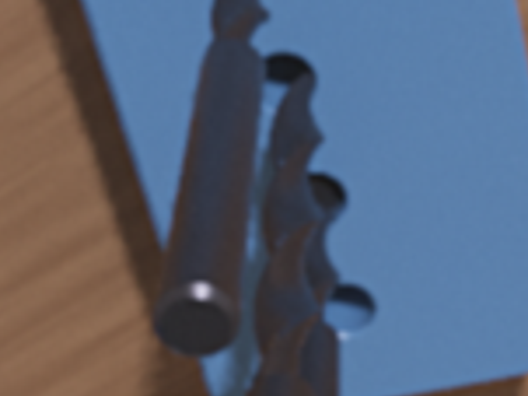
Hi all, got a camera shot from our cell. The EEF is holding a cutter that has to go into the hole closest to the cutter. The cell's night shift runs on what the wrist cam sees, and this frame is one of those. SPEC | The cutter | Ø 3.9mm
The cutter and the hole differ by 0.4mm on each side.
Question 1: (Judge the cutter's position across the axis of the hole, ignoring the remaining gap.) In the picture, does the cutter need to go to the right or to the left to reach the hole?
It needs to go to the left.
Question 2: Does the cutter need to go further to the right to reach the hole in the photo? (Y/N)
N
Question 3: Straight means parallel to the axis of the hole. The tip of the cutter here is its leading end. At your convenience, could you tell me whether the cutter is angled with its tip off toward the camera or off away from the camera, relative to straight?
Toward
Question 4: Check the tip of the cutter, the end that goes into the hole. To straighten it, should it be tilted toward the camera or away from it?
Away from it
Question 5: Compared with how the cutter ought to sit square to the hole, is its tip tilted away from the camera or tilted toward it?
Toward it
